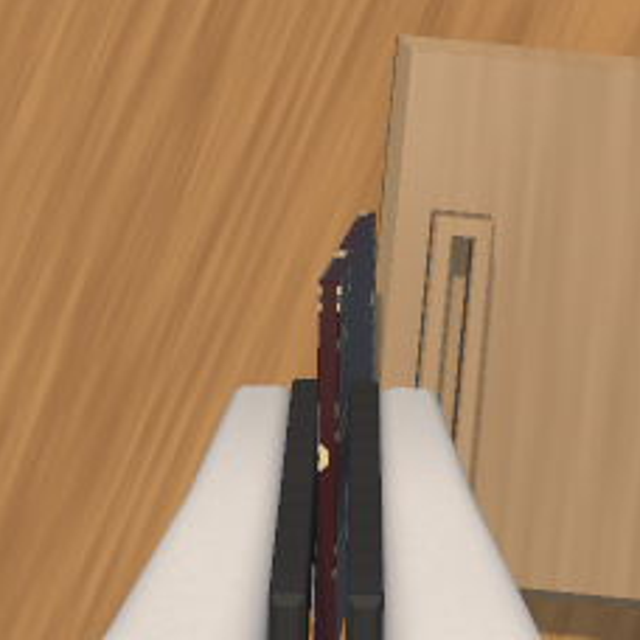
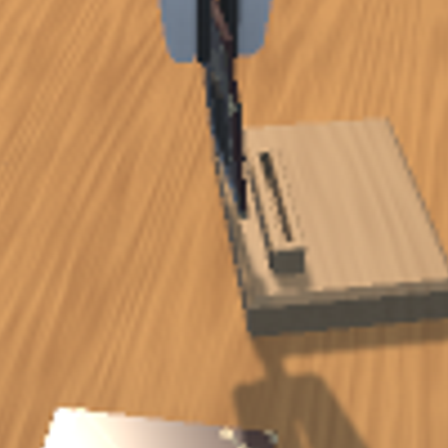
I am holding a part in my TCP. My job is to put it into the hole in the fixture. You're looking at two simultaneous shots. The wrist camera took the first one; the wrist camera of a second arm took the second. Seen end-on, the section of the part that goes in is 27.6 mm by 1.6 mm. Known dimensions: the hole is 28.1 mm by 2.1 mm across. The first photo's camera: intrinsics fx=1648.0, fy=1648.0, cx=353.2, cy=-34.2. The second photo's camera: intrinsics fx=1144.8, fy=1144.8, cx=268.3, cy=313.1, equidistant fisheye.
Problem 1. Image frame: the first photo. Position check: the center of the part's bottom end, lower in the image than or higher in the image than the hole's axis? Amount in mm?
higher, 3 mm
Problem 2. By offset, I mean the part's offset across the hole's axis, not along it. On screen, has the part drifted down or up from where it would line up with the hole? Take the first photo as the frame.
Up
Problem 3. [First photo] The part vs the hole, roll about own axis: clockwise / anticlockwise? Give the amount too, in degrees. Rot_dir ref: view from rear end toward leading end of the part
anticlockwise, 5°
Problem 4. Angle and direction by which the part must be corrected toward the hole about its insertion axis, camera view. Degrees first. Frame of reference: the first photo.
5° clockwise
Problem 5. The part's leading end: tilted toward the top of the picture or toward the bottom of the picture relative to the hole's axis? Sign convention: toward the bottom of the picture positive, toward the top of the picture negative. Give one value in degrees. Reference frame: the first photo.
-2
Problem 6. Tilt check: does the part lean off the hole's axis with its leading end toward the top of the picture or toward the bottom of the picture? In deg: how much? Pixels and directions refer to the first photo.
up, 2°
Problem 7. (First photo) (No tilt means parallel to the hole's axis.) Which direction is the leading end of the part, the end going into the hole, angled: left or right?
right
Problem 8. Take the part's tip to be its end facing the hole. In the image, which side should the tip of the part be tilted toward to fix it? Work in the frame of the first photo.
Left
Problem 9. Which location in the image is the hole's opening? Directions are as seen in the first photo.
(450, 382)
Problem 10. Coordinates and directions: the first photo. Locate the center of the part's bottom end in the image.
(366, 356)
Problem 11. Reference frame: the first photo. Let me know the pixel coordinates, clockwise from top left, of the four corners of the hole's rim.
(453, 238), (473, 240), (447, 528), (426, 526)
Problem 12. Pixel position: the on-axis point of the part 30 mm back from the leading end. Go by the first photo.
(336, 442)
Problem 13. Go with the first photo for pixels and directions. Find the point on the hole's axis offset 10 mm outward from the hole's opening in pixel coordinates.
(456, 405)
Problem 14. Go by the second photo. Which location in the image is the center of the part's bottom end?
(228, 173)
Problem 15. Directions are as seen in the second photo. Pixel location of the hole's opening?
(275, 194)
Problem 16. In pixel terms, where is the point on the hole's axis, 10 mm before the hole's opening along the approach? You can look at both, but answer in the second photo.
(276, 151)
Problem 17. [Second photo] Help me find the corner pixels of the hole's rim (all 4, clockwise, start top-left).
(259, 152), (269, 151), (293, 241), (282, 242)
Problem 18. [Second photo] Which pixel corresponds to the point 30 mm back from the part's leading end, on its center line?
(214, 36)
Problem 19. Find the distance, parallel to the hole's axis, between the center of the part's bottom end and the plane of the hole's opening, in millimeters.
4 mm
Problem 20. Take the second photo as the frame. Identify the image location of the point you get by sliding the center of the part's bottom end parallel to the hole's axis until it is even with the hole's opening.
(228, 190)
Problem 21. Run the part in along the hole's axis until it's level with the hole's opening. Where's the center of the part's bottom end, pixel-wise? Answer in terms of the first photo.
(366, 348)
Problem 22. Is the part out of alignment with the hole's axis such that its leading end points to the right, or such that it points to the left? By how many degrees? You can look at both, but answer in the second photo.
right, 4°
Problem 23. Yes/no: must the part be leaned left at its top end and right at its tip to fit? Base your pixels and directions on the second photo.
no
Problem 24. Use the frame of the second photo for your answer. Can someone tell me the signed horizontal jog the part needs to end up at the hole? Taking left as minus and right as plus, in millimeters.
+9 mm
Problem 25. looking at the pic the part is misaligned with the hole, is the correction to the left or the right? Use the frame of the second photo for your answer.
to the right
